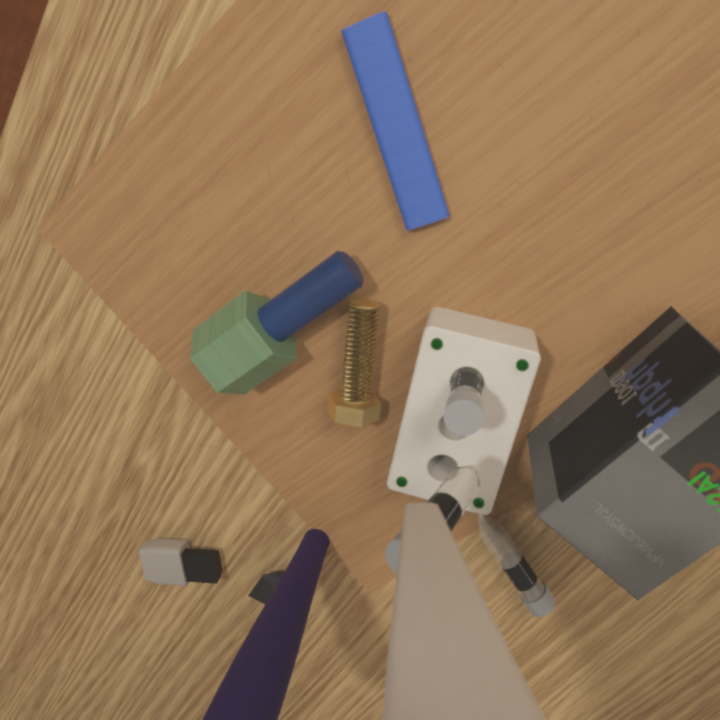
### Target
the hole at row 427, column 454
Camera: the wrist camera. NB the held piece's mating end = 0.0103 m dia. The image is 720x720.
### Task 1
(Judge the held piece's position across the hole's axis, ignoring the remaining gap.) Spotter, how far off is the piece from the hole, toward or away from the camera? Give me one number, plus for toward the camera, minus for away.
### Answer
-1.5 mm
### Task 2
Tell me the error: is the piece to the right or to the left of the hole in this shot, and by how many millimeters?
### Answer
To the right, 7.8 millimeters
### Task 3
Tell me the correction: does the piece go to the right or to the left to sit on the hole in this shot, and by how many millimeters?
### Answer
To the left, 7.8 millimeters
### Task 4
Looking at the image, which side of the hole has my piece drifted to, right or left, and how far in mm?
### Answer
Right, 7.8 mm
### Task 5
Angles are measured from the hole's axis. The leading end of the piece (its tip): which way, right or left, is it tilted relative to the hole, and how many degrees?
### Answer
Right, 17°
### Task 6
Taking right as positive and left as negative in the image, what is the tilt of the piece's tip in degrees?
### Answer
17°
